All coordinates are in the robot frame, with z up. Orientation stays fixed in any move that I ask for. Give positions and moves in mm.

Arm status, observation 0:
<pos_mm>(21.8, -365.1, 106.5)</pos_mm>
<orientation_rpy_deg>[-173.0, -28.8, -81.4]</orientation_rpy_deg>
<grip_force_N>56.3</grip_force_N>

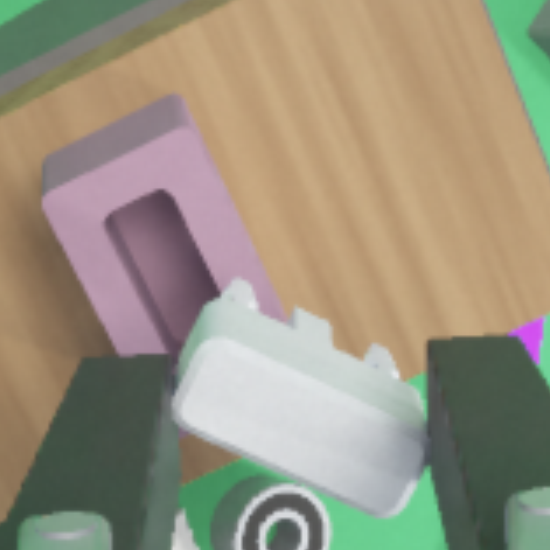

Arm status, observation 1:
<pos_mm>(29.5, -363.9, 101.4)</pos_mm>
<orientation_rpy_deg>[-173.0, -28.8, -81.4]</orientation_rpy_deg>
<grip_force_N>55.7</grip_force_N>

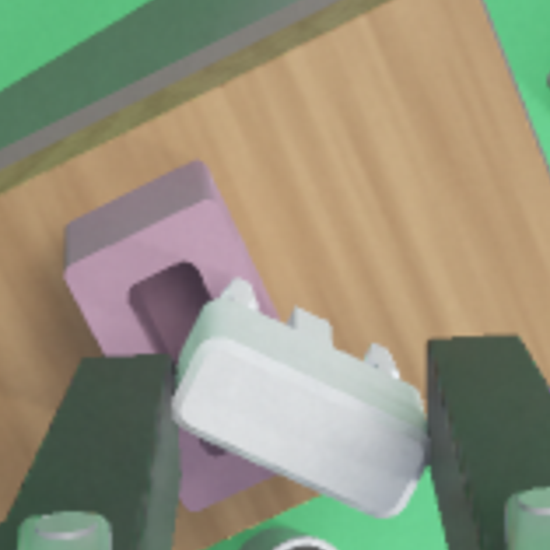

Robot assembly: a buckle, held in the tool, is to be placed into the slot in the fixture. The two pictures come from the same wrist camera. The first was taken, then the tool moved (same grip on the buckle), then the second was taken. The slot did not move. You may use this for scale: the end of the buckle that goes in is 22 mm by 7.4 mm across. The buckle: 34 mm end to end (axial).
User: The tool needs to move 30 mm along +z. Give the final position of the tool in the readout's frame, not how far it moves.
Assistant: (29.5, -363.9, 131.4)

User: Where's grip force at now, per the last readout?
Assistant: 55.7 N

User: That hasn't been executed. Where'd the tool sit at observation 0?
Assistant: (21.8, -365.1, 106.5)
